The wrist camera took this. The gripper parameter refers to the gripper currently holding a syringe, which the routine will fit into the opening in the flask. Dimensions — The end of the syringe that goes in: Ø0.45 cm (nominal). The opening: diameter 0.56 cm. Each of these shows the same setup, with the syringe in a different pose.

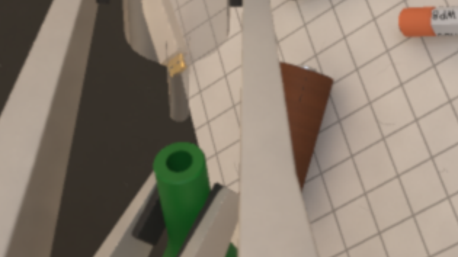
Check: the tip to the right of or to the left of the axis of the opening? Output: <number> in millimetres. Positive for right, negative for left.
1.8

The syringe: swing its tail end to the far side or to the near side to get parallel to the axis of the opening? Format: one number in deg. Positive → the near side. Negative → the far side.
-1

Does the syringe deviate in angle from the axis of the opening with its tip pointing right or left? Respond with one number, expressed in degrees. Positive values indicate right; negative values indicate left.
-6

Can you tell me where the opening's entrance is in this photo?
[179, 161]

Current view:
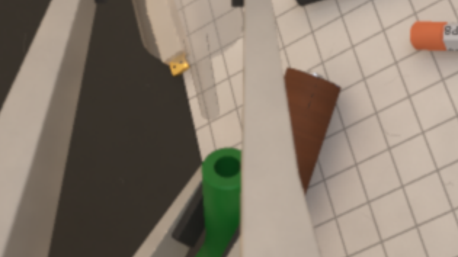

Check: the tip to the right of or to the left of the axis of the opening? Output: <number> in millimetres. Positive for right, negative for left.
-2.8

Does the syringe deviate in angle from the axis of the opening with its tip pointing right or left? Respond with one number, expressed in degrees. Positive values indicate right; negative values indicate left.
6

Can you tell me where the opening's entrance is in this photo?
[227, 166]

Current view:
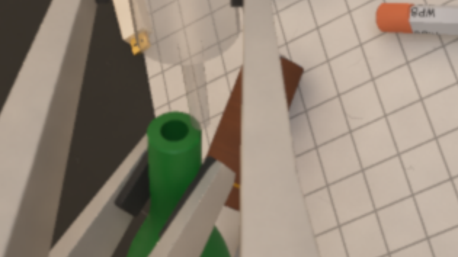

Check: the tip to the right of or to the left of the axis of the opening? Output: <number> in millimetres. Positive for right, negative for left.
5.1

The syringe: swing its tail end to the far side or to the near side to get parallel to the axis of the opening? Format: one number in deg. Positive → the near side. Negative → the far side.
4

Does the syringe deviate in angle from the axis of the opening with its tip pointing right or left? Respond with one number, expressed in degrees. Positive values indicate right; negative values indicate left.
6

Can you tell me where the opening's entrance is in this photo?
[174, 130]
